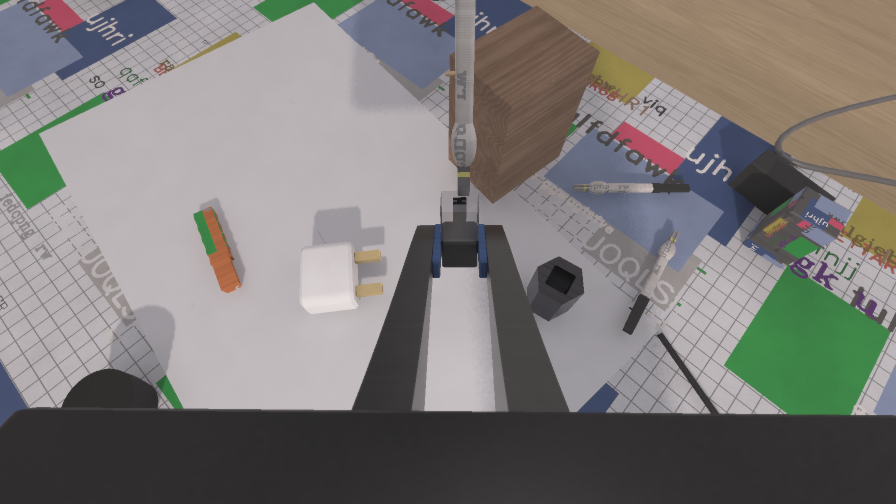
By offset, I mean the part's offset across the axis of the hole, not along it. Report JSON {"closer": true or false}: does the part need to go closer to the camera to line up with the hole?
{"closer": true}
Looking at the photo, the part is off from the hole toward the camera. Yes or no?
No
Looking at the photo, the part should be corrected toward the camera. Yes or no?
Yes
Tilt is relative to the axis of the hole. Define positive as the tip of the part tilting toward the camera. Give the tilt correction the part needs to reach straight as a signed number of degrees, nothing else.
-2
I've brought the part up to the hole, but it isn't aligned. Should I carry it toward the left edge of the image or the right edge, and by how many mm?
The left edge, 1.2 mm
